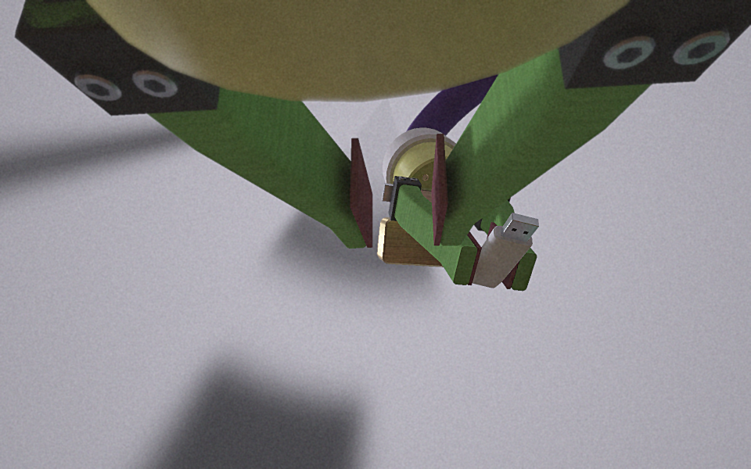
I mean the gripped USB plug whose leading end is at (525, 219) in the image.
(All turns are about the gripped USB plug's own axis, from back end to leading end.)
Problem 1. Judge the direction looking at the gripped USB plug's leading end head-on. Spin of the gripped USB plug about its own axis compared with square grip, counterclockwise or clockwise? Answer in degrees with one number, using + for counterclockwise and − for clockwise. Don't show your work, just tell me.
-9
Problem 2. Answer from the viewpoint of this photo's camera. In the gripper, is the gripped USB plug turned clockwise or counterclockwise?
Clockwise
